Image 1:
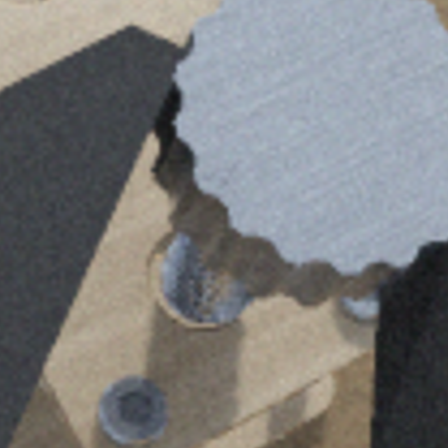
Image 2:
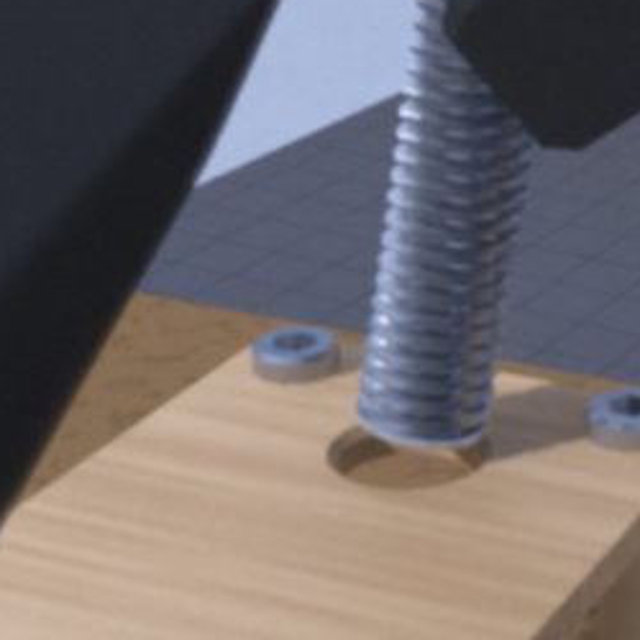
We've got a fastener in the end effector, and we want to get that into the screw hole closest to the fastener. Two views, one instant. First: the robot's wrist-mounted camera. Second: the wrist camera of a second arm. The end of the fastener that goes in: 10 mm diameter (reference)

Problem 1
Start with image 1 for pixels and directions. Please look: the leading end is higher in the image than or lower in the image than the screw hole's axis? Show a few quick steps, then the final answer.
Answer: Leading end at (206, 280), screw hole at (201, 277)
Gap along the axis ≈ 1.8 mm
Pushed straight in, it lands at (201, 287)
Its miss has a component of 9.6 px down in the image
Scale that way ≈ 8.89 px/mm
Offset = 9.6 / 8.89 = 1.1 mm
=> lower
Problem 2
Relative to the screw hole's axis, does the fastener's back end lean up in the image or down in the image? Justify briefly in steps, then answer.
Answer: Leading end at (206, 280)
30 mm back along its center line: (279, 186)
If it were straight, that would be at (296, 138)
The difference has a component of 48.2 px down in the image
At about 10.39 px/mm, that's 48.2 / 10.39 = 4.6 mm
Its back end leans asin(4.6 / 30) = 9° that way, so its leading end points up in the image
=> down
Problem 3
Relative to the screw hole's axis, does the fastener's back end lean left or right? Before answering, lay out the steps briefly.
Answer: Leading end at (206, 280)
30 mm back along its center line: (279, 186)
If it were straight, that would be at (296, 138)
The difference has a component of 15.3 px left
At about 11.51 px/mm, that's 15.3 / 11.51 = 1.3 mm
Its back end leans asin(1.3 / 30) = 2° that way, so its leading end points right
=> left
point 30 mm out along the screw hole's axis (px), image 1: (289, 138)
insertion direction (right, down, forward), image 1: [-0.33, 0.54, 0.78]
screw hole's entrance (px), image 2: (409, 450)
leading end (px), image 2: (421, 423)
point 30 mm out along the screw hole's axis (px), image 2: (400, 56)
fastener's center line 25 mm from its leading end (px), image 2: (471, 96)
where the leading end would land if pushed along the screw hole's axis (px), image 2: (422, 446)
